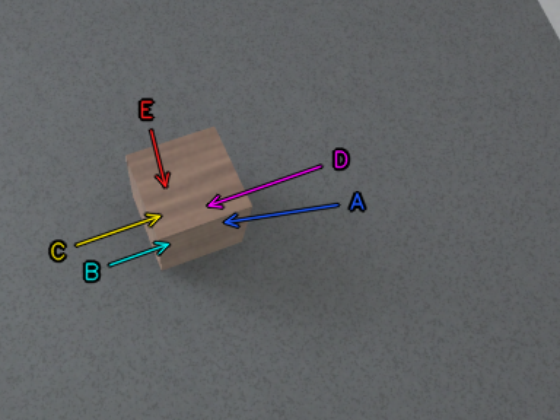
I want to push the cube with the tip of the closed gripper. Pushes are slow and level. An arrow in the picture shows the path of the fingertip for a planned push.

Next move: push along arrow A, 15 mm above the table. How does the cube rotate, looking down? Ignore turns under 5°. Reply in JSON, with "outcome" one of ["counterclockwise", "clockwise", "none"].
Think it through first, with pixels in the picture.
The push goes from [337, 205] to [225, 222].
In the picture, it goes mostly left.
The center of mass is at [187, 201]. Projected to the push's height, it's at [186, 205].
The push's line passes below the center of mass.
Pushing left, below the center of mass, turns it clockwise.
Answer: {"outcome": "clockwise"}
